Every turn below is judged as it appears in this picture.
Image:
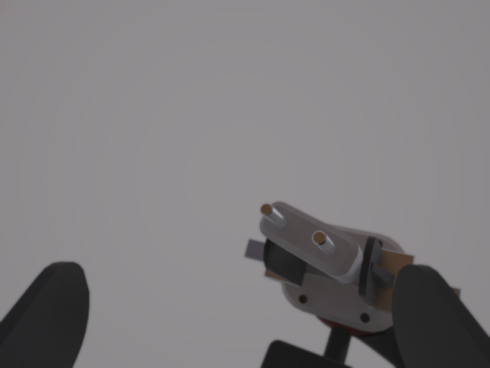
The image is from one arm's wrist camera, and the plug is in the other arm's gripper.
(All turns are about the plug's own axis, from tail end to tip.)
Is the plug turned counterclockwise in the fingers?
No
